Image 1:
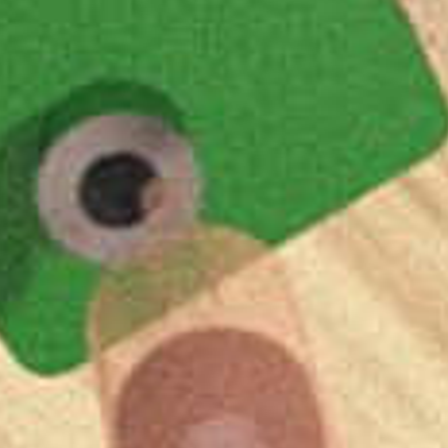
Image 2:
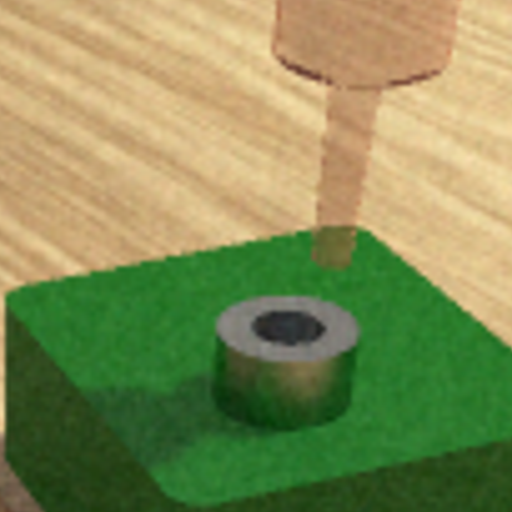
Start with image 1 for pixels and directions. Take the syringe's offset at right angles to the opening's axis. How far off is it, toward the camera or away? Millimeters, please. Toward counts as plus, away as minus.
+2 mm
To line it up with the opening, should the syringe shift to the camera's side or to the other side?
the other side
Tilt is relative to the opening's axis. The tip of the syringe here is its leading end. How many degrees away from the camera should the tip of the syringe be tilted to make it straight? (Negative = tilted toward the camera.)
2°
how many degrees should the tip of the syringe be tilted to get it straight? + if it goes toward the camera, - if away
-2°
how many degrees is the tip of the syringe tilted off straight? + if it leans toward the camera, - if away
+2°
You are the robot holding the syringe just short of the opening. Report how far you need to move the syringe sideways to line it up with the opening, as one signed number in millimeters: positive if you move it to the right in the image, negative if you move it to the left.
-4 mm
